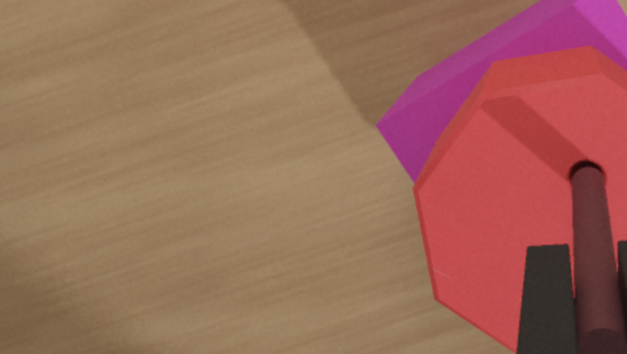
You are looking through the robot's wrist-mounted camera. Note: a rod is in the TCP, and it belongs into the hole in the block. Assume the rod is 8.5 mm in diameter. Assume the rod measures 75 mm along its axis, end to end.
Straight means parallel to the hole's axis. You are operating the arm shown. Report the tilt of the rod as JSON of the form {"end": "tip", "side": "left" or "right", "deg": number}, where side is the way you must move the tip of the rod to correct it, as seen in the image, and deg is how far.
{"end": "tip", "side": "left", "deg": 2}
